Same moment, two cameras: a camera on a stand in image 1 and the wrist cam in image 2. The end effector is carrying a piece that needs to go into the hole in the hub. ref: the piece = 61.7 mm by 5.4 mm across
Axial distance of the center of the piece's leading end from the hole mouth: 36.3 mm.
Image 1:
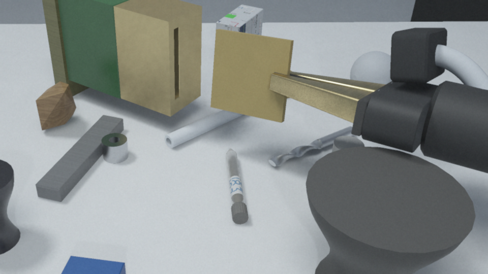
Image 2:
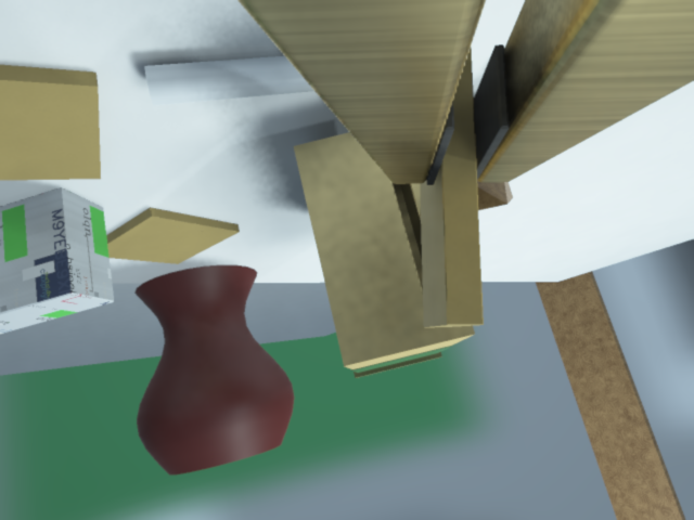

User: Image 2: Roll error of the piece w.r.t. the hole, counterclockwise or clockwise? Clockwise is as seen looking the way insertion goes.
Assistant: clockwise

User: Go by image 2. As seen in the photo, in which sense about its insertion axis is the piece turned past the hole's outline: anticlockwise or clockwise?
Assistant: clockwise

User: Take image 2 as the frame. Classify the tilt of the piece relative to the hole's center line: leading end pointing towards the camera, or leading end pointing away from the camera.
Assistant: away

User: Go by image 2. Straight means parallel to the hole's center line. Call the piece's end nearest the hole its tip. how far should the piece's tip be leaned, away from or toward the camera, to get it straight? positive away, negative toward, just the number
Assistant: -6°

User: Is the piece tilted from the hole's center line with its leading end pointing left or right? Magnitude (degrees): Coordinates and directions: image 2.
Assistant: 0°

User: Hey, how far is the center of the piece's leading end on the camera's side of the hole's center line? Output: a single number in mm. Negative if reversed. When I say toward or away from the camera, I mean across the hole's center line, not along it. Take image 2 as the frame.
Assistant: 6.0

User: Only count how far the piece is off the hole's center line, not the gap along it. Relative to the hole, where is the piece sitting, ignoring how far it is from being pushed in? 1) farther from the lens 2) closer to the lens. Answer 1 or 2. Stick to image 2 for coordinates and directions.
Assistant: 2
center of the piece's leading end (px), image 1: (214, 68)
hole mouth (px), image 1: (176, 64)
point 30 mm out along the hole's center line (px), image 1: (207, 74)
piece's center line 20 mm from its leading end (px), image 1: (237, 72)
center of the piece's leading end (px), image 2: (430, 217)
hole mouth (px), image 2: (415, 232)
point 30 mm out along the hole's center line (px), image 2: (422, 203)
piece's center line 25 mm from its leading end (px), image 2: (437, 192)
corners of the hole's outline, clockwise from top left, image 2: (385, 157), (401, 153), (448, 314), (430, 319)
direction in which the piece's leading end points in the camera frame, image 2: [0.10, 0.14, 0.98]
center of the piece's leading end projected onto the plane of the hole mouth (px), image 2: (419, 250)
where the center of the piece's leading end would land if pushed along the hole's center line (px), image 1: (176, 56)

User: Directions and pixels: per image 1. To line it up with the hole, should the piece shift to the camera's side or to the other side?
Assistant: the other side
